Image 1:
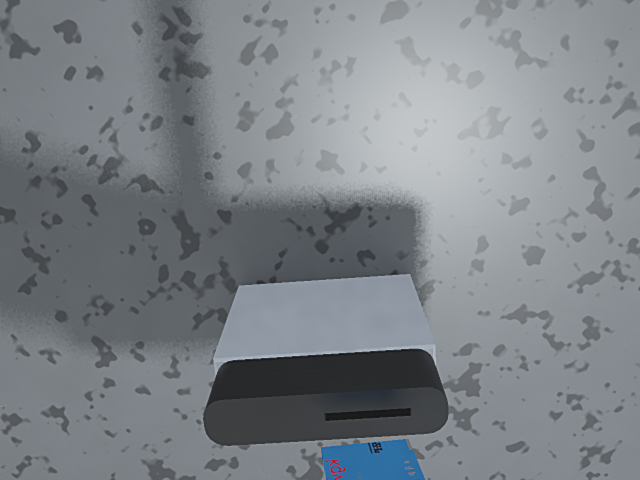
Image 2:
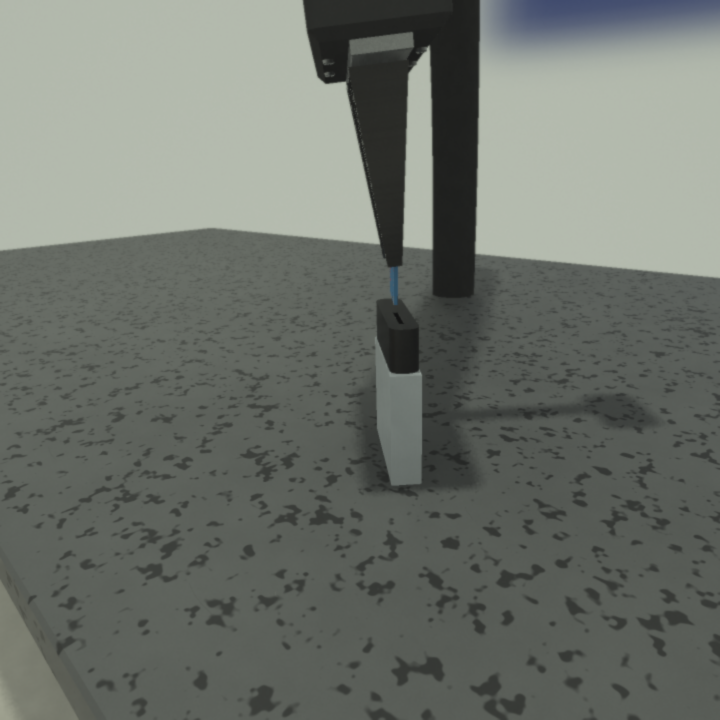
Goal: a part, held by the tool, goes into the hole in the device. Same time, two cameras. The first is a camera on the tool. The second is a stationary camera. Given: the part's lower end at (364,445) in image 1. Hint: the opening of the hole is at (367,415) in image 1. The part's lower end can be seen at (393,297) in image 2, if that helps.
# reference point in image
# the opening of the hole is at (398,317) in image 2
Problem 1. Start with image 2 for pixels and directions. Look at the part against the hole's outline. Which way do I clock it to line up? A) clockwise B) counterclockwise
B
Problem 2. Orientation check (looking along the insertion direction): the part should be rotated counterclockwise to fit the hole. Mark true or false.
True
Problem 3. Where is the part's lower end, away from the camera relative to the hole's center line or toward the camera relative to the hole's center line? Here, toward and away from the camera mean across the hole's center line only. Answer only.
away
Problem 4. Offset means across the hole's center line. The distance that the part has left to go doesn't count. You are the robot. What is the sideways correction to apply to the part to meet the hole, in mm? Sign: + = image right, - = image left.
+2.5 mm
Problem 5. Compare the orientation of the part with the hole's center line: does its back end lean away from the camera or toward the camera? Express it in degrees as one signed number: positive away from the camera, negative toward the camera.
-7
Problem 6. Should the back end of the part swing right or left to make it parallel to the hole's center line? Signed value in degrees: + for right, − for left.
-1
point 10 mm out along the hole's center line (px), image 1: (370,436)
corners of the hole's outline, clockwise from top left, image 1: (325,414), (410,408), (410,416), (325,421)
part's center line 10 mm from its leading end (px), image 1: (371,469)
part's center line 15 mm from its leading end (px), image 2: (393,269)
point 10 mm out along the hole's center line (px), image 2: (398,299)
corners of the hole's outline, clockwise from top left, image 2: (393,312), (397,312), (404,323), (399,324)
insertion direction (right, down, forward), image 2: [0.03, 0.94, 0.33]
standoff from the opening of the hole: 10.9 mm
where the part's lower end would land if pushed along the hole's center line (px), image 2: (393,317)
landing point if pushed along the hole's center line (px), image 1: (362,422)
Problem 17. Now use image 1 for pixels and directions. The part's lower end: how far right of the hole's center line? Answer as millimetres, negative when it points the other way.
-1.7
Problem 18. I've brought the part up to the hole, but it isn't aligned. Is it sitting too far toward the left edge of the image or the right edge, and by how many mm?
The left edge, 1.7 mm
